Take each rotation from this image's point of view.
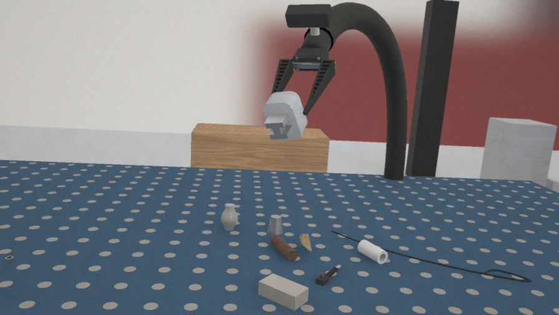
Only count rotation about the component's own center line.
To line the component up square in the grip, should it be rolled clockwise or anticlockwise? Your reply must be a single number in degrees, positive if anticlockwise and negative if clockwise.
-11.5
